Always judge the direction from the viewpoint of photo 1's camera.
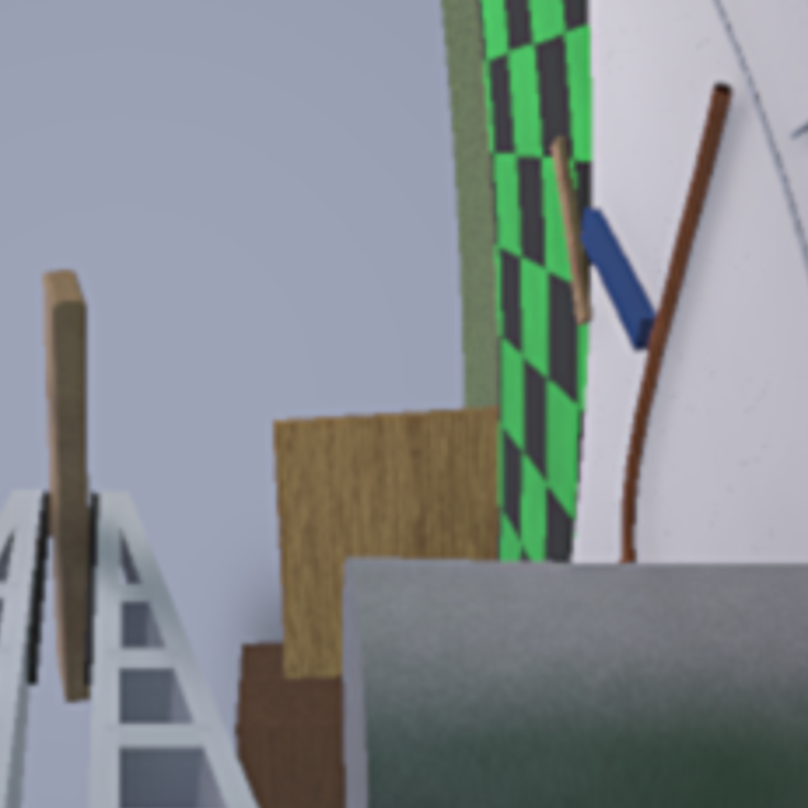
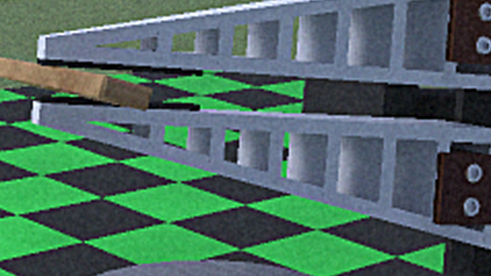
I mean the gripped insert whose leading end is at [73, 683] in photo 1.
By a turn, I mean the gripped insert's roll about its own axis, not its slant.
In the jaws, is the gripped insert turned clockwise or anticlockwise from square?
Anticlockwise
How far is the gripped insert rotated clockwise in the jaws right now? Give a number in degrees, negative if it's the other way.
-12
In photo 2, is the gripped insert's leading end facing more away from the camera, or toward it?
Toward
